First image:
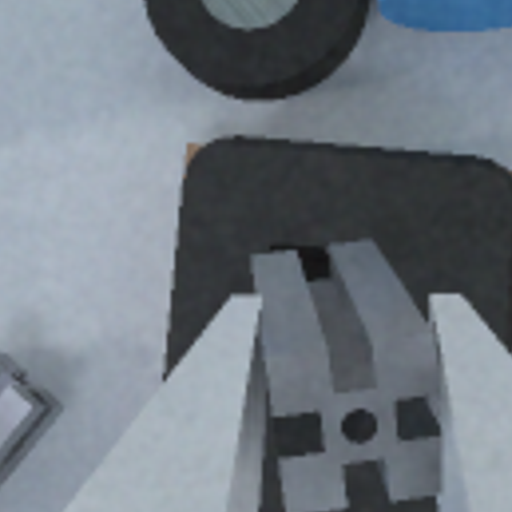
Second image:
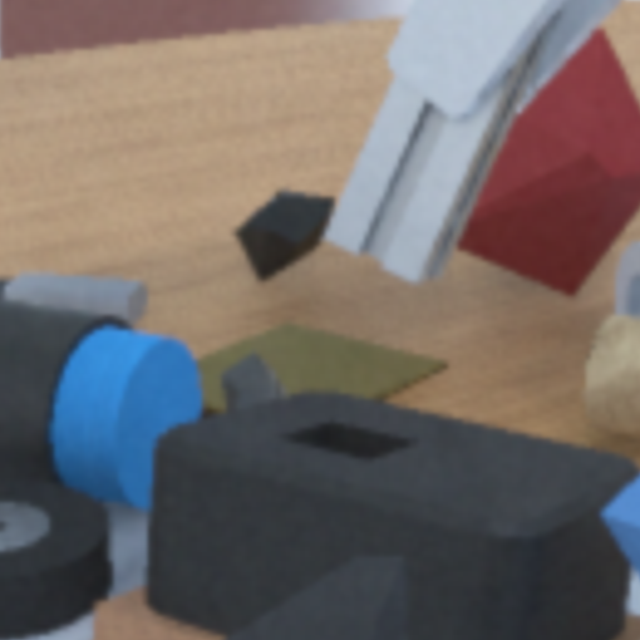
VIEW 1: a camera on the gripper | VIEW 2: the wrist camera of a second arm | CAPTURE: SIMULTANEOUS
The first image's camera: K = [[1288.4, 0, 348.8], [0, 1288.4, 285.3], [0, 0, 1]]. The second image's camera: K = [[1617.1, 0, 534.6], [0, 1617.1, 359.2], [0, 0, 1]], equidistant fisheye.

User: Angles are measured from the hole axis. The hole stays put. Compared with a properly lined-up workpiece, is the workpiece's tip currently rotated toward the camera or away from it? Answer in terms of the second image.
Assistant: The tip is rotated 3° away from the camera.

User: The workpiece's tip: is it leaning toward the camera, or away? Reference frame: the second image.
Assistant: away

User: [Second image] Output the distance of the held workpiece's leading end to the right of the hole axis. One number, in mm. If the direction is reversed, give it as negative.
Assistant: 2

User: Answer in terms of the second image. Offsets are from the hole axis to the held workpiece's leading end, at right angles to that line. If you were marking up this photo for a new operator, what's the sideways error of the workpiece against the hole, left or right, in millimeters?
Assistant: Right, 2 mm

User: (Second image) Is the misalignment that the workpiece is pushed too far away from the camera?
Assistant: No

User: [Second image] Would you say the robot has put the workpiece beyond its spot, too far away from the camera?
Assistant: No

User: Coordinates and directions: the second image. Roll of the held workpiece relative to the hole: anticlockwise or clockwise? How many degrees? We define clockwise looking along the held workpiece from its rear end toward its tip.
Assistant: 12° anticlockwise

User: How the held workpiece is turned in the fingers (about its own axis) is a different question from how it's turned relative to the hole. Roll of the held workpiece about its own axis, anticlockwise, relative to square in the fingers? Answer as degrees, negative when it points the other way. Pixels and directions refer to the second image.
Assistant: 6
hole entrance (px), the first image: (321, 302)
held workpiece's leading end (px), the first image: (318, 306)
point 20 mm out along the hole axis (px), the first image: (320, 290)
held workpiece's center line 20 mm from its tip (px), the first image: (333, 348)
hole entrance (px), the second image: (349, 440)
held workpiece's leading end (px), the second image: (383, 257)
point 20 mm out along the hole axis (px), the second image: (362, 308)
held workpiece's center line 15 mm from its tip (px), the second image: (425, 164)
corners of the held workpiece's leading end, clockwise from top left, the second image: (323, 238), (354, 233), (441, 276), (415, 284)
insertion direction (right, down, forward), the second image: [-0.12, 0.98, 0.18]
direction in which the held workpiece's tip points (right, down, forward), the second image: [-0.42, 0.89, 0.19]
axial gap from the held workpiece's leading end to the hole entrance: 28 mm
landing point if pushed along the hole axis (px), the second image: (364, 443)
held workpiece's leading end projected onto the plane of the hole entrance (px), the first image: (319, 320)

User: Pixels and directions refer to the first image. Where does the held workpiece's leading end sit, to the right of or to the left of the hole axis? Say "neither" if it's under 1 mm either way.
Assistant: neither
